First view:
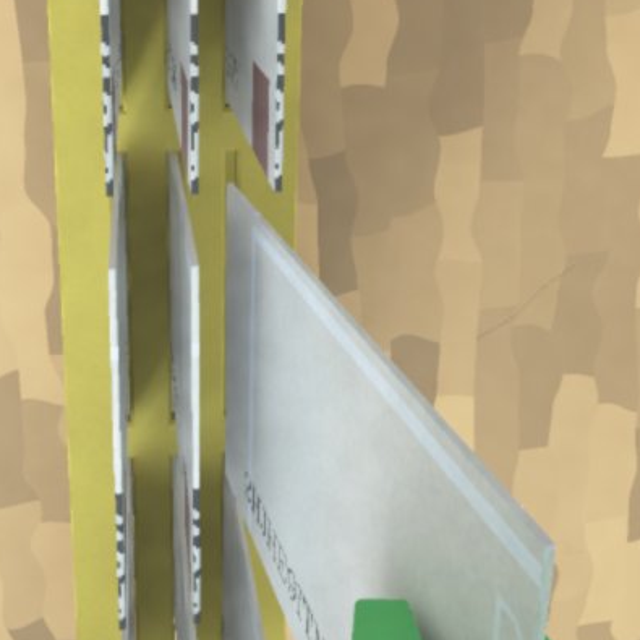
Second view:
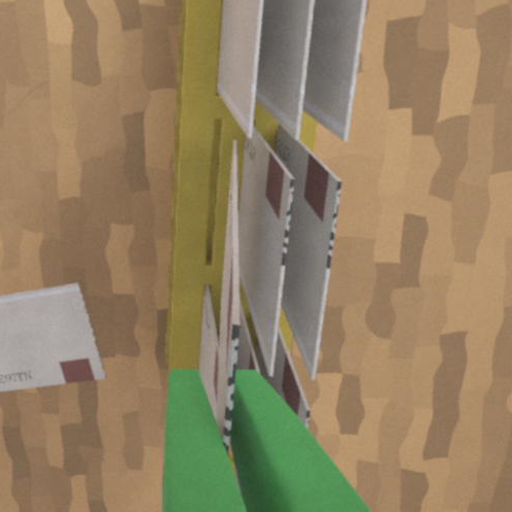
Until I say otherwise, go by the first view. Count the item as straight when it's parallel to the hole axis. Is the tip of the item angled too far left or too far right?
Too far left
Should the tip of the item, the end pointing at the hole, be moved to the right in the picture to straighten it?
Yes
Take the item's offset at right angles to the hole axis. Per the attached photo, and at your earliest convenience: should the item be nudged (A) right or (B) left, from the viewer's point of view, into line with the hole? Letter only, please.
A
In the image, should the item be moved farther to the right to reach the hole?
Yes
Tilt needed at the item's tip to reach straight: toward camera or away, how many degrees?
Away, 2°
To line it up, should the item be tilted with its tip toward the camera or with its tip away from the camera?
Tilt it 2° with its tip away from the camera.
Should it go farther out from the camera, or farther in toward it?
Farther out from the camera, 1.2 mm.
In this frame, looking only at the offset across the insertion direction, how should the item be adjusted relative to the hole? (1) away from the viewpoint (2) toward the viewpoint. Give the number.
1
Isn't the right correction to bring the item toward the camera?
No
